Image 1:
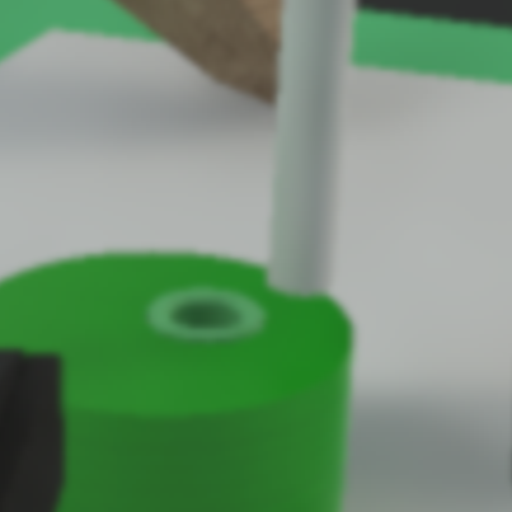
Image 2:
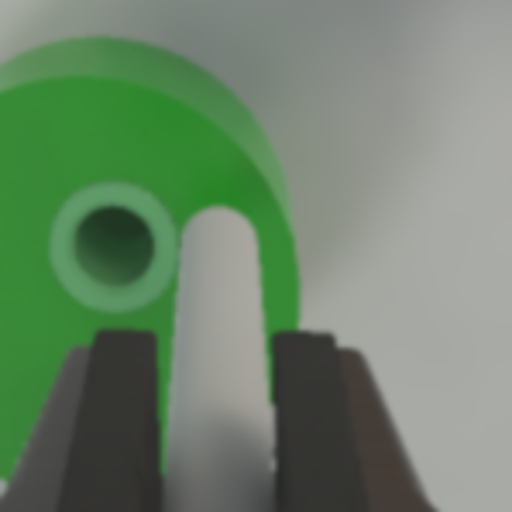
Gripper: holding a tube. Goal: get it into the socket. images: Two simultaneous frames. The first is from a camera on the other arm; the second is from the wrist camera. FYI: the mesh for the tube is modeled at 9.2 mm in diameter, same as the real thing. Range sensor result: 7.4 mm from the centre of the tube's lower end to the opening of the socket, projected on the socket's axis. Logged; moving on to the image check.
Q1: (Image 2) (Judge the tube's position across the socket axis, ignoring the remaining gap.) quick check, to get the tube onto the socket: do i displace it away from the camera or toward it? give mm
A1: away from the camera, 5.1 mm
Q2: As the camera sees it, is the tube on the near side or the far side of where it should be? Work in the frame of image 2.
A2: the near side
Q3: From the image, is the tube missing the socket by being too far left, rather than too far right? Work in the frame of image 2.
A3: No
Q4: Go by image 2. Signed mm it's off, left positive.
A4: -13.0 mm
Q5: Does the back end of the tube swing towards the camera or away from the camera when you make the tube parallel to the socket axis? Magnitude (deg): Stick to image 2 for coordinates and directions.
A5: 0°
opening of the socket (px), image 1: [206, 311]
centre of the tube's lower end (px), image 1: [300, 281]
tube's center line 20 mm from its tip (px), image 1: [309, 143]
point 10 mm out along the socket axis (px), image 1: [208, 246]
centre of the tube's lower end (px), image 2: [219, 245]
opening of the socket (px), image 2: [113, 248]
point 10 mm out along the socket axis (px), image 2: [107, 275]
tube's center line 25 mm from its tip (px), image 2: [219, 322]
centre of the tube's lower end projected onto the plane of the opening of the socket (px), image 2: [219, 226]
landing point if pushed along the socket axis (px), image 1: [298, 330]
